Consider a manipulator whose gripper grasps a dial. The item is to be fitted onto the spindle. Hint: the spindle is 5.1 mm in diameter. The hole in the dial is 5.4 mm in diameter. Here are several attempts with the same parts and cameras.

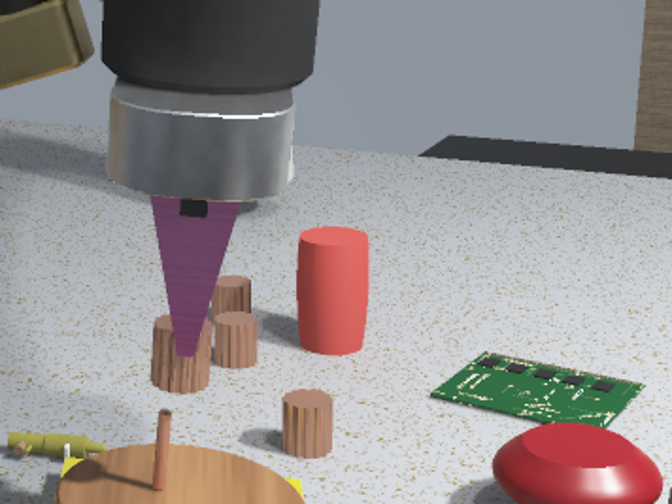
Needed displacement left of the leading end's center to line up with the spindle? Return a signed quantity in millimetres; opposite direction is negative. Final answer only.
4

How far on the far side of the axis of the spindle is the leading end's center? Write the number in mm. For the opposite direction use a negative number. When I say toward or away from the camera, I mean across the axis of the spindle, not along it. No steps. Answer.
-3

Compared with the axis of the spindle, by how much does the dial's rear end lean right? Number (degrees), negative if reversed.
-1

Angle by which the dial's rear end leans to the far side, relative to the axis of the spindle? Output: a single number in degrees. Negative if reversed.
-3

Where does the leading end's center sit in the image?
[179, 381]

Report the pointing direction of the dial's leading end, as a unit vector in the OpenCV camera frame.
[-0.05, 0.95, 0.32]

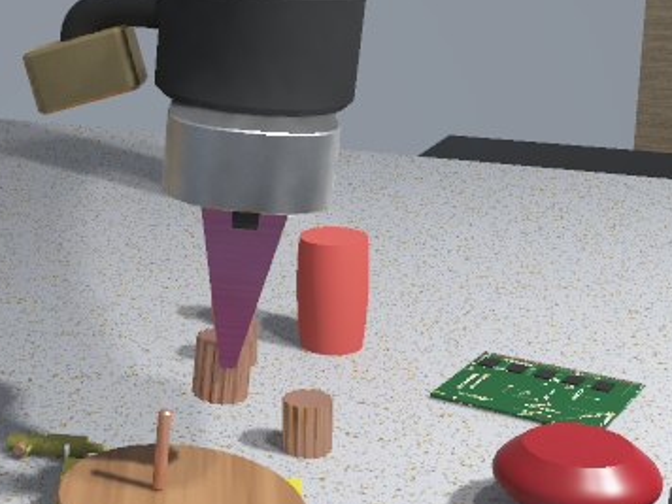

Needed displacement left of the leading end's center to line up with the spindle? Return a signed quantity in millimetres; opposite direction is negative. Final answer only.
20

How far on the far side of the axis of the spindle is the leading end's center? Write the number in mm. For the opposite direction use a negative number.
21

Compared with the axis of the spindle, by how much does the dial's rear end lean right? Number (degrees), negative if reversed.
0

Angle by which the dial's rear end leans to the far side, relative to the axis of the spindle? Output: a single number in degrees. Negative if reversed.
0

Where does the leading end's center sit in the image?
[219, 393]

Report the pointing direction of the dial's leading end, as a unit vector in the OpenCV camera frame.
[-0.07, 0.96, 0.28]
